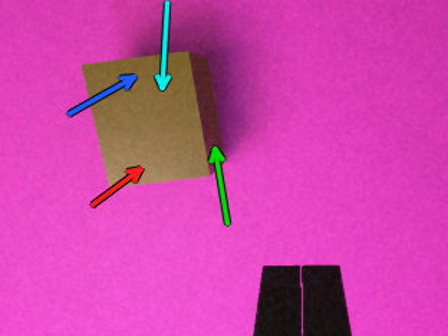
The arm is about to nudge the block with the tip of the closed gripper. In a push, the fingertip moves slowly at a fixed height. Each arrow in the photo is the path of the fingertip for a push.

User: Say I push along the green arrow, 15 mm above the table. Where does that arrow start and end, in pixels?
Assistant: From [227, 223] to [215, 149]

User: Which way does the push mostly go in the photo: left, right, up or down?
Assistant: up

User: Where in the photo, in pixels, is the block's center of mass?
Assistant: [161, 119]

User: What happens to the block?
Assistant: It slides, and turns counterclockwise by about 15° (seen from above).
